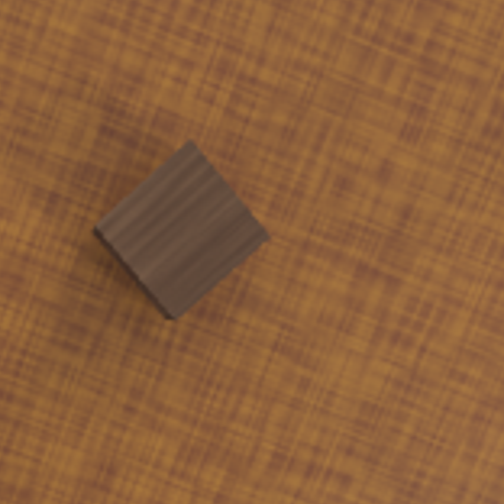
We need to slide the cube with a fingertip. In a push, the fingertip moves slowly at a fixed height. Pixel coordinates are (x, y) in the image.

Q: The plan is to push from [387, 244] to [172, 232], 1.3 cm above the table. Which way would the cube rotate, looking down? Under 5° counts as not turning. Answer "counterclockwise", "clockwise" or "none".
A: none
